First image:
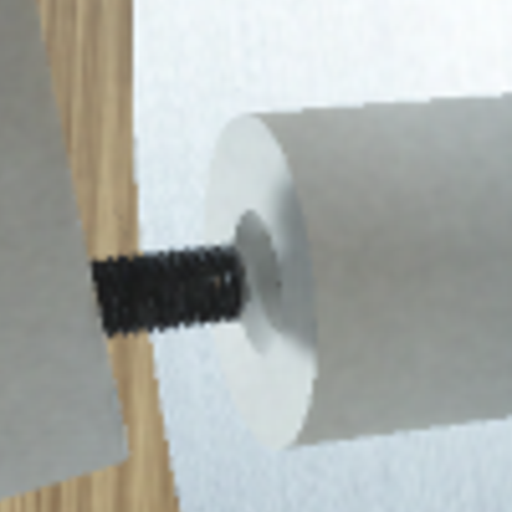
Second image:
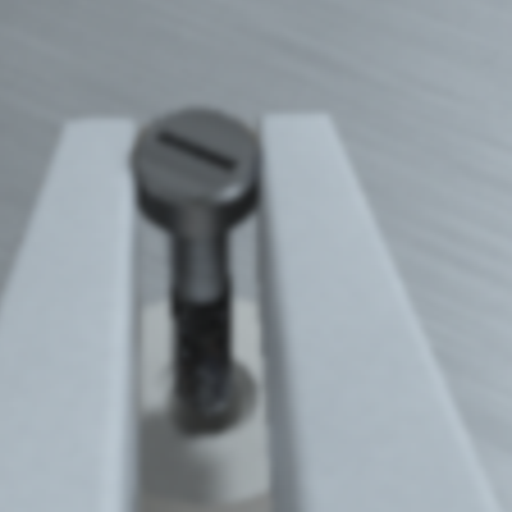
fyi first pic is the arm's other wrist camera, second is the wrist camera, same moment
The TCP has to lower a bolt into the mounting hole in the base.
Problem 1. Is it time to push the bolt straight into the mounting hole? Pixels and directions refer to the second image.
Yes. It's lined up and straight, so slide it straight in.
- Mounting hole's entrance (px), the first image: [256, 282]
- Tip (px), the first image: [235, 281]
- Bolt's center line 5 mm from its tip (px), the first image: [134, 294]
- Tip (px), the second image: [203, 389]
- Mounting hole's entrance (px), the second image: [204, 395]
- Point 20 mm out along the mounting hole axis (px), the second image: [199, 193]
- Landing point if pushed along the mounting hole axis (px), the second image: [203, 400]
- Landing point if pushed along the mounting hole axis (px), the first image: [258, 279]
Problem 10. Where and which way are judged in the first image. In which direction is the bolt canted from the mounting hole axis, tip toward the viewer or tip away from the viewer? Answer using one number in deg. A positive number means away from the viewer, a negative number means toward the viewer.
0
